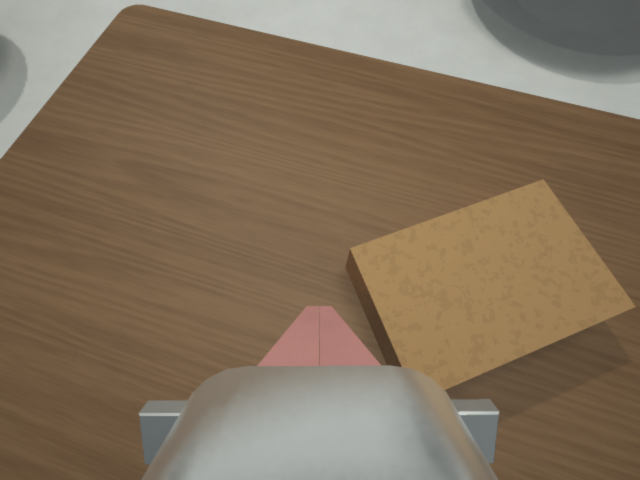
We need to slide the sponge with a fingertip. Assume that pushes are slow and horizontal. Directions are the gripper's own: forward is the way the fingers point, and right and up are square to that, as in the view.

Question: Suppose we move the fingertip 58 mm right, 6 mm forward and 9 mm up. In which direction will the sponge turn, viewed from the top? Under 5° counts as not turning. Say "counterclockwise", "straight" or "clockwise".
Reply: straight

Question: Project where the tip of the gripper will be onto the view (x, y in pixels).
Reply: (433, 294)
